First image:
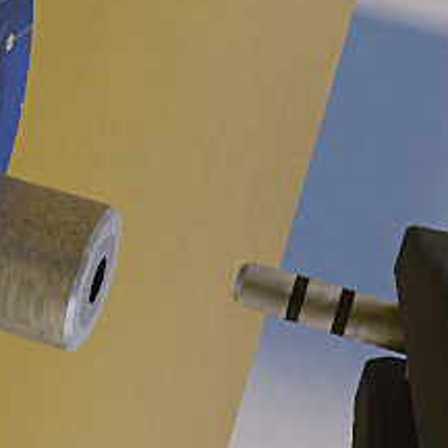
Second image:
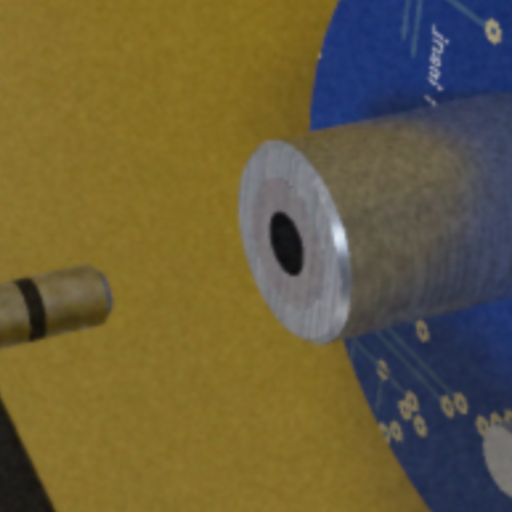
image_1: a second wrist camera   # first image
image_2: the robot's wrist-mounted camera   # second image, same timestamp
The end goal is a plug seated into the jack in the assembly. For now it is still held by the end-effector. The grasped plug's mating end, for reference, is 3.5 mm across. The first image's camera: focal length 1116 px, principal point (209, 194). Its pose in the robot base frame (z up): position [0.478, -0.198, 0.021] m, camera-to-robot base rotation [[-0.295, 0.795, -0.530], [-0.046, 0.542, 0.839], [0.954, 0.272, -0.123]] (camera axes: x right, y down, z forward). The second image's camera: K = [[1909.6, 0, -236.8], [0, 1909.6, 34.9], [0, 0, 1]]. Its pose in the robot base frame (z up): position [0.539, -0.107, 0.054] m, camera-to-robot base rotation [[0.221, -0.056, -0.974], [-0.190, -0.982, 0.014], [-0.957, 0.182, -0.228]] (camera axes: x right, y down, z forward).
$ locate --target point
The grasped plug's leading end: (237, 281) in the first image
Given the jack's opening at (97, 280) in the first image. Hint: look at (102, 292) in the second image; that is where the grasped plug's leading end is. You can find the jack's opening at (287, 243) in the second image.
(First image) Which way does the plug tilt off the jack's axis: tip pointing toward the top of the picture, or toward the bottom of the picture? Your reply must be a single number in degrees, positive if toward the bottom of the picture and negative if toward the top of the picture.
0
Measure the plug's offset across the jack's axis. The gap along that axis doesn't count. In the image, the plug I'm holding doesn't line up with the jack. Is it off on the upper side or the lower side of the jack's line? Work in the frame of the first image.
upper
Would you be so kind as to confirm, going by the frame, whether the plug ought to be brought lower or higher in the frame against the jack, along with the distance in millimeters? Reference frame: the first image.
Lower, 2.9 mm
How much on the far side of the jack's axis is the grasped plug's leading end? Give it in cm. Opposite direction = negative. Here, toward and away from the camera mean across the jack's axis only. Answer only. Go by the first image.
0.06
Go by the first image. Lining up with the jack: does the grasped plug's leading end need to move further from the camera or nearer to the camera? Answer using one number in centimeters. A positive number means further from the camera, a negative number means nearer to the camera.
-0.06
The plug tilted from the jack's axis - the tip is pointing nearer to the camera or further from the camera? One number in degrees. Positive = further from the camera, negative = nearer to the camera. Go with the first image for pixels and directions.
0
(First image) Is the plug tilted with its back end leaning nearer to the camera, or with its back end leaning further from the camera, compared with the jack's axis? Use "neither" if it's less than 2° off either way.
neither
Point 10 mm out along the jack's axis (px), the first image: (223, 317)
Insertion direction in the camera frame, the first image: [-0.95, -0.27, 0.12]
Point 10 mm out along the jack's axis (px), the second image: (123, 281)
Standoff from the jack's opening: 1.02 cm
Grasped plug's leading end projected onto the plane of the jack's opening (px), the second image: (265, 254)
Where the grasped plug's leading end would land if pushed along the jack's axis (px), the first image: (110, 244)
